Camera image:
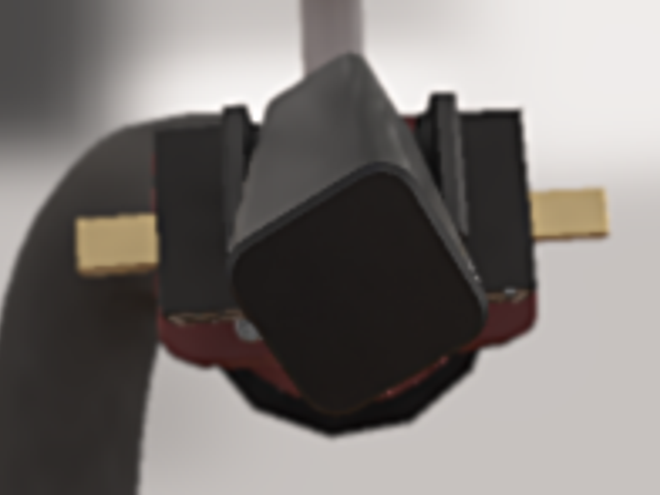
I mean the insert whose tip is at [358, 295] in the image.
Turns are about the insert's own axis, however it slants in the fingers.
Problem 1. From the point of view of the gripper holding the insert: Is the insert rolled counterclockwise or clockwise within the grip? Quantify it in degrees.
Clockwise, 28 deg
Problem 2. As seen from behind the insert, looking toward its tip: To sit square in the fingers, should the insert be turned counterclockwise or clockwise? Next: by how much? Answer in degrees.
Counterclockwise, 28 deg
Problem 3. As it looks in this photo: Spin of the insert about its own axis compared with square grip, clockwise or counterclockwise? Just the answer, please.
Counterclockwise
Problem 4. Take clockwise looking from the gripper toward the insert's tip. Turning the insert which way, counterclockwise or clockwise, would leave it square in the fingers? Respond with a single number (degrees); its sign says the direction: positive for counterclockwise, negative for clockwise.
28
